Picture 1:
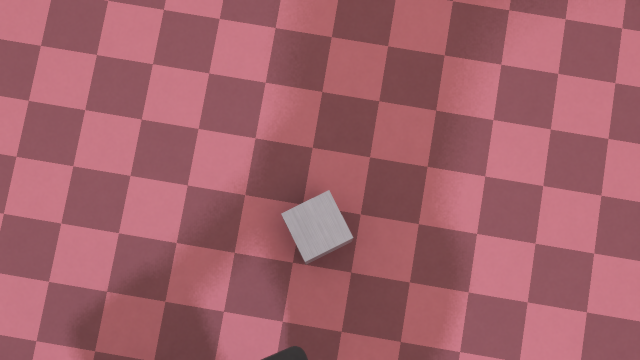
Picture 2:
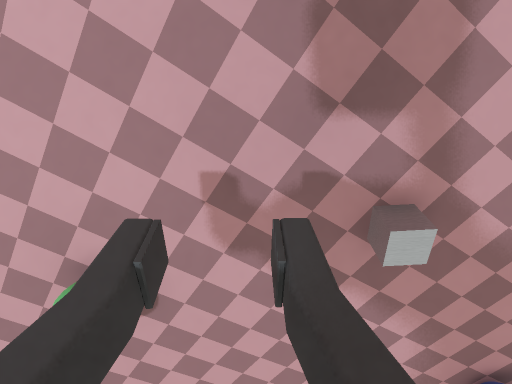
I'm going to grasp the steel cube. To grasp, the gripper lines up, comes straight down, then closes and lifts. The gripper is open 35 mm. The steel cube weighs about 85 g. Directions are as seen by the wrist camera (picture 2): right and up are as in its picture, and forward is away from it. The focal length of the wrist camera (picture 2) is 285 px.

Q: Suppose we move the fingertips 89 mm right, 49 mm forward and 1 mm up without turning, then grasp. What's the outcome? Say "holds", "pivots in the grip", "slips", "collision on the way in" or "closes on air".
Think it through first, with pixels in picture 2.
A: Open fingertips: (375, 221) and (444, 221)
Their height above the table: 13 mm
Way in: clear.
The fingers overlap it by 9 mm from their tips.
Width at the pads: 21 mm
Once gripped, the pads press on it head-on.
Weight: about 85 g
Center of mass: (398, 234), 8 mm horizontally from the middle of where it's gripped
The pads can hold that.
Answer: holds

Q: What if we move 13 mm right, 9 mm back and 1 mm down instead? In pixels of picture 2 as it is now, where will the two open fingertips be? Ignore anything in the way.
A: (198, 250) and (314, 249)

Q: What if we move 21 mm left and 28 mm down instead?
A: (100, 326) and (207, 325)

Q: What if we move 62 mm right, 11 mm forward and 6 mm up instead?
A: (343, 219) and (436, 219)
